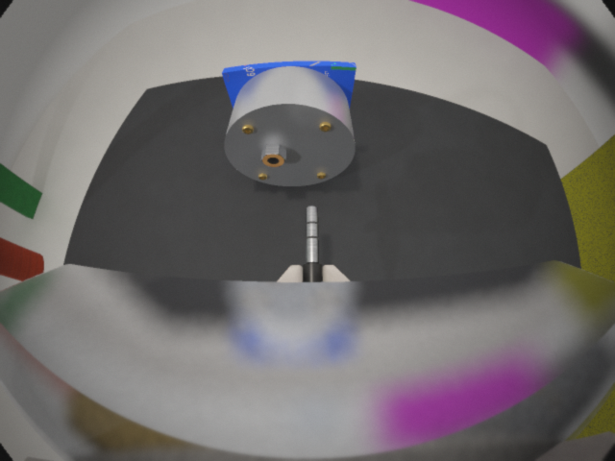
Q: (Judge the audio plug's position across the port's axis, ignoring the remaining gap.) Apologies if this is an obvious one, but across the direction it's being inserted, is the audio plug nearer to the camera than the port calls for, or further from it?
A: further
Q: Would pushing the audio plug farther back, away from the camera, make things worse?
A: Yes
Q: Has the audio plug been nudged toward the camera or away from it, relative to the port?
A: Away from it
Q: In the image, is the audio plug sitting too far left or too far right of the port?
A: Right
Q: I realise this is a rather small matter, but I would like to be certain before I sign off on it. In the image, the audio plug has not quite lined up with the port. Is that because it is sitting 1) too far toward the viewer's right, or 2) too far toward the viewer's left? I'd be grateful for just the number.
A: 1
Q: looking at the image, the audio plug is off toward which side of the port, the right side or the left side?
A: the right side
